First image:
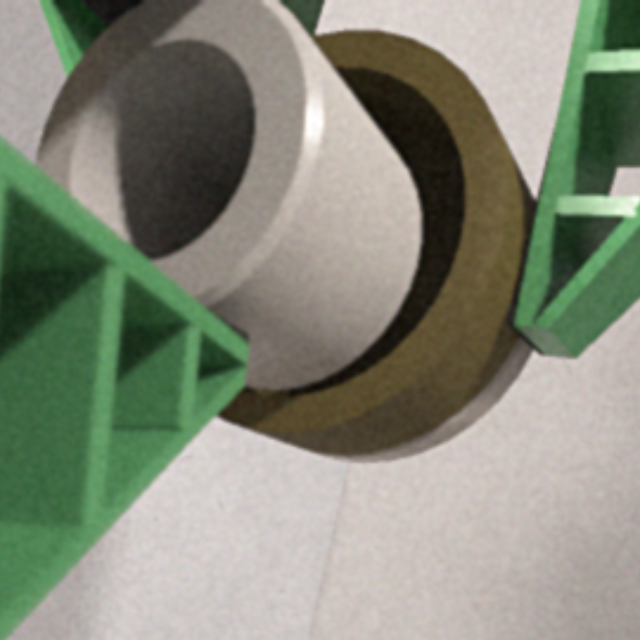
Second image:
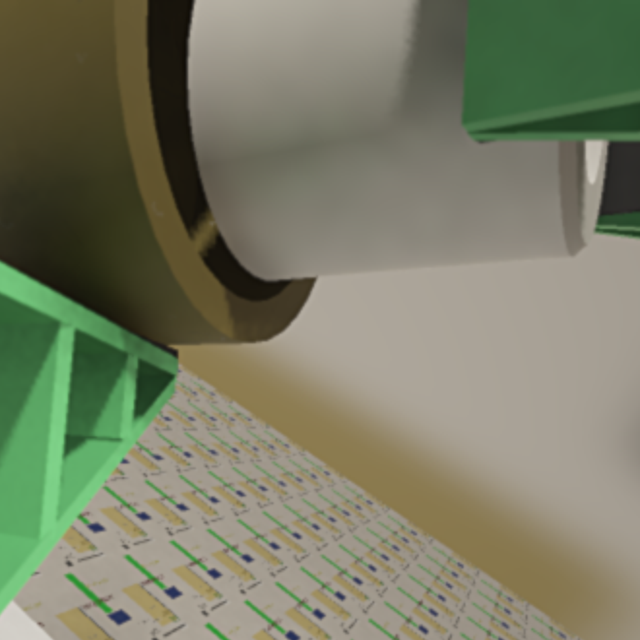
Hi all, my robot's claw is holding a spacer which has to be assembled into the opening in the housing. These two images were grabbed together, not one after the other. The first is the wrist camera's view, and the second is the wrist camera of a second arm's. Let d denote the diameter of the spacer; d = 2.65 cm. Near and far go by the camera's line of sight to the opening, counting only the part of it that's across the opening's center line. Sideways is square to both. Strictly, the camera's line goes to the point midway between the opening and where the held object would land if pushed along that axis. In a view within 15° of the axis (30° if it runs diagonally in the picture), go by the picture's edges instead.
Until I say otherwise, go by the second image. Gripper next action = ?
It's lined up and straight, so slide it straight in.
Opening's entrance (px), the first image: [299, 233]
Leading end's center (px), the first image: [288, 256]
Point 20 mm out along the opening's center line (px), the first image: [194, 145]
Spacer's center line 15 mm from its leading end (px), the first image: [212, 195]
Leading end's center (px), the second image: [269, 119]
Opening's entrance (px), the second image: [255, 101]
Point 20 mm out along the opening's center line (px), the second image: [532, 36]
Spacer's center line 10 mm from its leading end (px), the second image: [390, 93]
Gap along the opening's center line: 0 mm
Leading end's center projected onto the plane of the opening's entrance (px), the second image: [266, 119]
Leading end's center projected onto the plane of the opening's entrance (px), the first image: [289, 256]
